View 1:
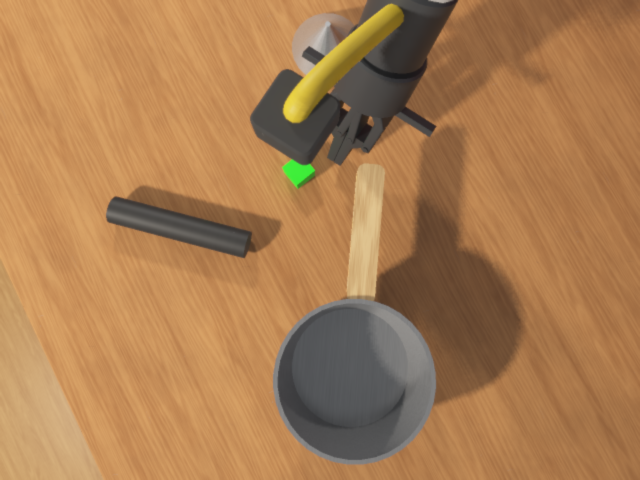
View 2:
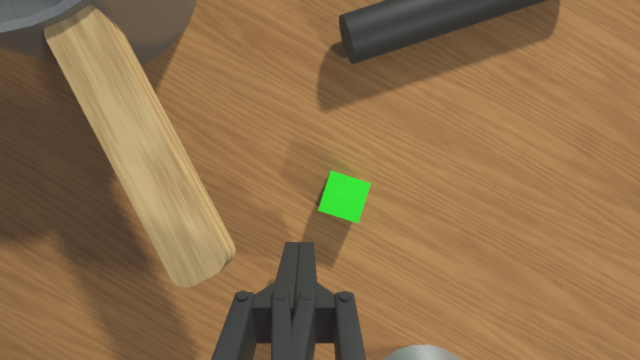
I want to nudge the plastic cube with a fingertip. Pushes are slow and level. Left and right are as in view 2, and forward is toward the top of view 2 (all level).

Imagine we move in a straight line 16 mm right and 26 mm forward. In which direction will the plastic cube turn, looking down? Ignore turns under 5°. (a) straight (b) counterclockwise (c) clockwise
c

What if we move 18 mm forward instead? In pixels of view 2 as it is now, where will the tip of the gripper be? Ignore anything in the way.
(300, 223)

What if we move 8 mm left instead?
(285, 258)

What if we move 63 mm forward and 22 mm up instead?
(297, 127)
